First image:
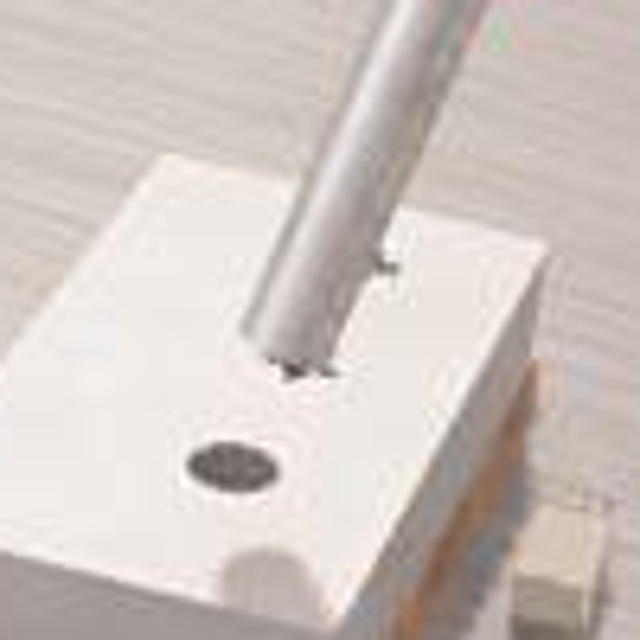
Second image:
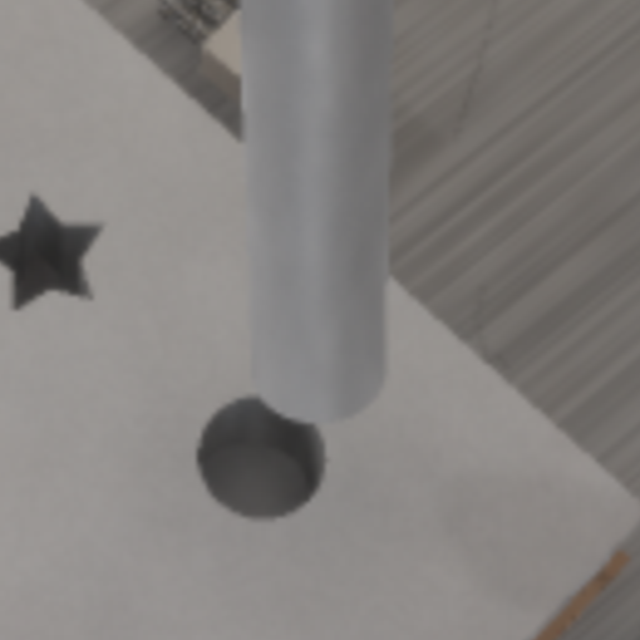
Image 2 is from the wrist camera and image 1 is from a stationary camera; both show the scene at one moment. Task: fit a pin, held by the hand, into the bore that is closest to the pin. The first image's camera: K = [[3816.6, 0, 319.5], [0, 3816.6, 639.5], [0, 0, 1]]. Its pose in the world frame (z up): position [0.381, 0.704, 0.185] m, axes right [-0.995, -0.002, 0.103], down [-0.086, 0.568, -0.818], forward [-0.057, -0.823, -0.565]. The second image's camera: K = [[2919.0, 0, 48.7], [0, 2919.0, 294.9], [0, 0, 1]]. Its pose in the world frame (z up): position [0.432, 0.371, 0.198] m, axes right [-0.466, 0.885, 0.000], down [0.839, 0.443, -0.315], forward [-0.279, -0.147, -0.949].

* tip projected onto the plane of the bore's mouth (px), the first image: (267, 479)
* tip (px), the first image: (282, 348)
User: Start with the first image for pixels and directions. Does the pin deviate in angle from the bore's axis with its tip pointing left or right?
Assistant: left
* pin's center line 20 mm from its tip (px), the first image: (358, 175)
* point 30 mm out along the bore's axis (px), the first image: (260, 221)
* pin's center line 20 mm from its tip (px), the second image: (317, 195)
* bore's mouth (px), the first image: (233, 467)
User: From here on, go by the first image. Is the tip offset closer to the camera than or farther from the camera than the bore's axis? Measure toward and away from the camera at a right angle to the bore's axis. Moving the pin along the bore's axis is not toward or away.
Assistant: closer
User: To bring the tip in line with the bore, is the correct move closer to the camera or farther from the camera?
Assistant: farther
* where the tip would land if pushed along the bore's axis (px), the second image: (300, 428)
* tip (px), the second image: (318, 370)
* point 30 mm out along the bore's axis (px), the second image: (290, 347)
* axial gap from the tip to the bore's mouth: 16 mm
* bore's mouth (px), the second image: (261, 457)
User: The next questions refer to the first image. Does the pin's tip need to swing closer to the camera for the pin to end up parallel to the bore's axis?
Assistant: no
